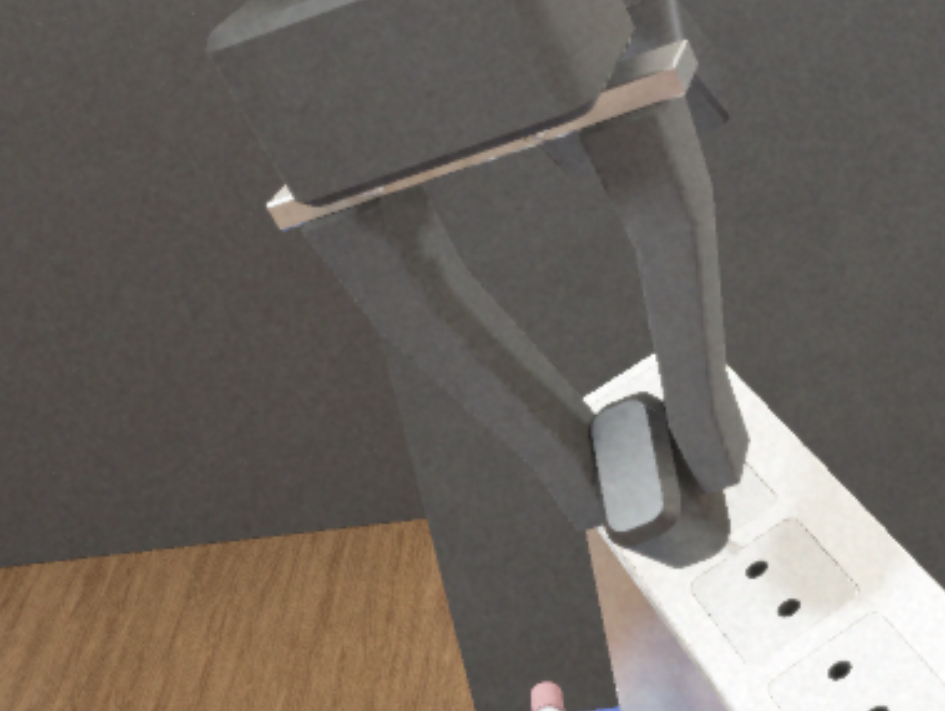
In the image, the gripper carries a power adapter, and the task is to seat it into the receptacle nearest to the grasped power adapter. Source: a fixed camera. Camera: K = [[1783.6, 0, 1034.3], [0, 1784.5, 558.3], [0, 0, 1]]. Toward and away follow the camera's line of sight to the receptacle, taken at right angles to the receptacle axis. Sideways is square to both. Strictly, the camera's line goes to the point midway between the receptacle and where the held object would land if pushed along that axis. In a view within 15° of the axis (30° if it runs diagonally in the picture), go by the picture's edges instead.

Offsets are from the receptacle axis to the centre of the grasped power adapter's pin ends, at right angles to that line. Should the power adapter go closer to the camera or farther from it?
Closer
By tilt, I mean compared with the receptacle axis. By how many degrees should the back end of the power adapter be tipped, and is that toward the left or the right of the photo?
17.5°, toward the right.
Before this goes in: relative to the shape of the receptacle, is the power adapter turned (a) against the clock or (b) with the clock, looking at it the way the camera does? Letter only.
b
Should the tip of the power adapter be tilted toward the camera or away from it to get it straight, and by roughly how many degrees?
Toward the camera, 23.9°
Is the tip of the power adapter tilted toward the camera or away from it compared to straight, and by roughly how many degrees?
Away from the camera, 23.9°
